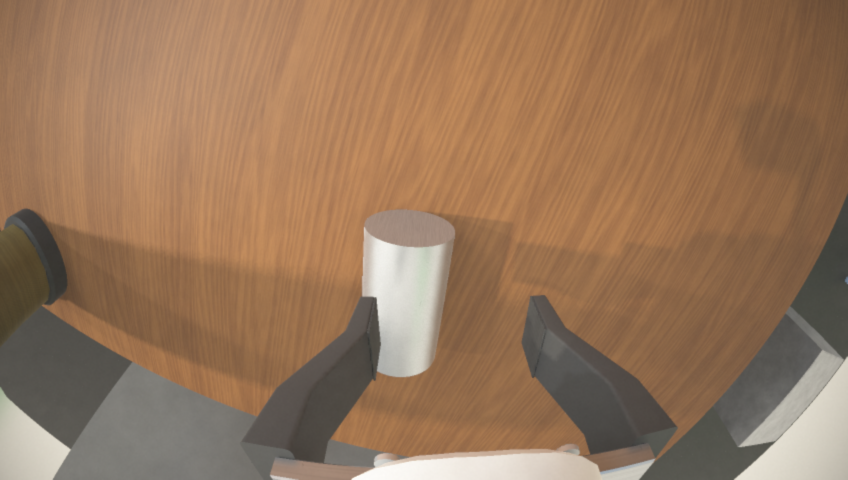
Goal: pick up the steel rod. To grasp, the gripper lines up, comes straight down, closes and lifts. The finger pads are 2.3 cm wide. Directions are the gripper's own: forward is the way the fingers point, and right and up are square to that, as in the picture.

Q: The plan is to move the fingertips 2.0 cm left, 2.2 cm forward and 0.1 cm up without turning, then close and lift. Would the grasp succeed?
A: No
